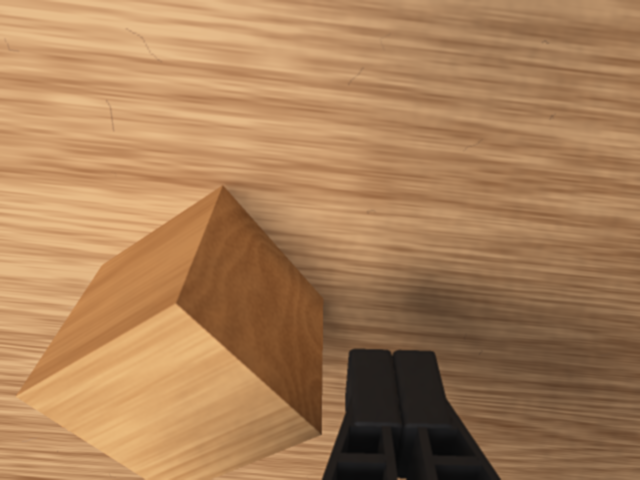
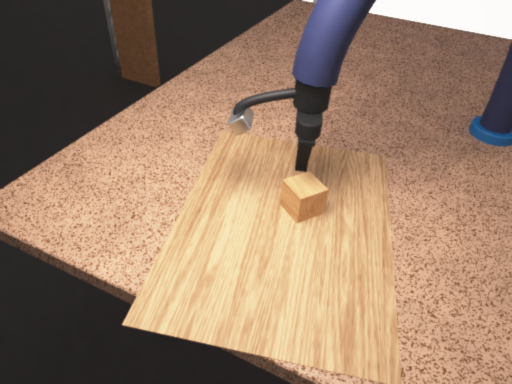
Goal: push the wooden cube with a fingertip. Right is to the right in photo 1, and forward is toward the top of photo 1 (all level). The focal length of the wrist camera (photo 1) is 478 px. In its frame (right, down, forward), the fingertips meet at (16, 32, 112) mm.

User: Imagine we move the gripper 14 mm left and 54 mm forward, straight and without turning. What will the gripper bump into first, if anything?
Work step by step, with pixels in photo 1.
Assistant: Path of the gripper's tip: (388, 376) to (329, 163)
Height above the table: 43 mm to 43 mm
Nothing is in the way.
Answer: Nothing
